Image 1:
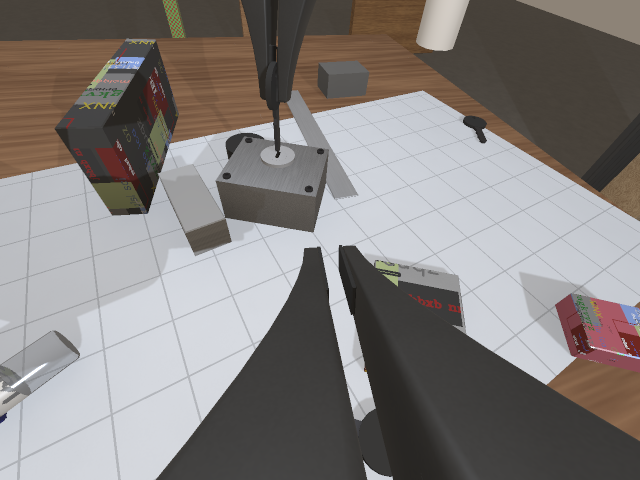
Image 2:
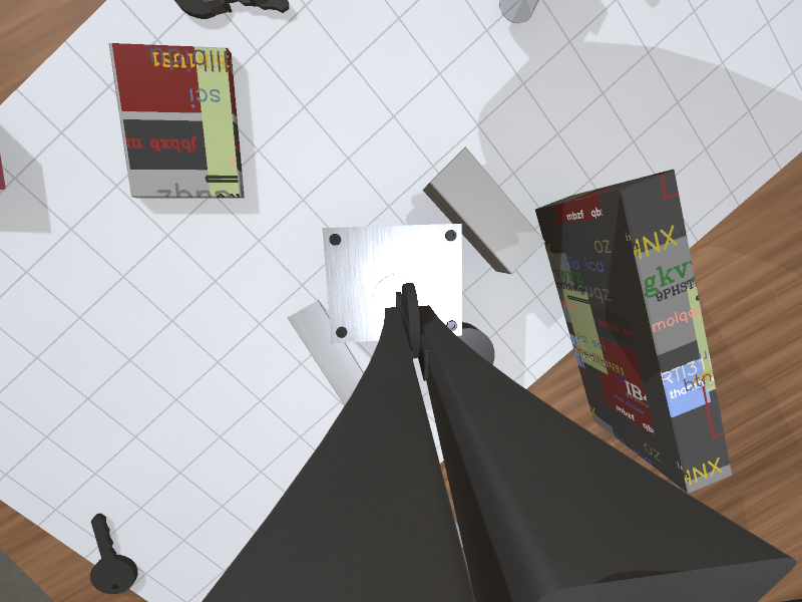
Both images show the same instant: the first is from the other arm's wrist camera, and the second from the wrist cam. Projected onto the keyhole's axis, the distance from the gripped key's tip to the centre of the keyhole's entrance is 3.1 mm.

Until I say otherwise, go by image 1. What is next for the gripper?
It's lined up and straight, so push it straight in.
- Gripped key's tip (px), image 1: [277, 150]
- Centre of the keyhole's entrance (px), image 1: [277, 154]
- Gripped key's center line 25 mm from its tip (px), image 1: [275, 116]
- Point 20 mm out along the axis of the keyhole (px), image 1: [276, 128]
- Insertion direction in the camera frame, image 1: [-0.07, 0.65, 0.76]
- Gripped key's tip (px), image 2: [398, 300]
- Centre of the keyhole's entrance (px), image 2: [398, 299]
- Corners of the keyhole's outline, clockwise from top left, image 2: [395, 291], [400, 291], [401, 306], [396, 307]
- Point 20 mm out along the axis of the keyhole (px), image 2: [402, 306]
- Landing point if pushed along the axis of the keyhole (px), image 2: [398, 299]
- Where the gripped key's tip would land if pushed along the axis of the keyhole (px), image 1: [278, 154]
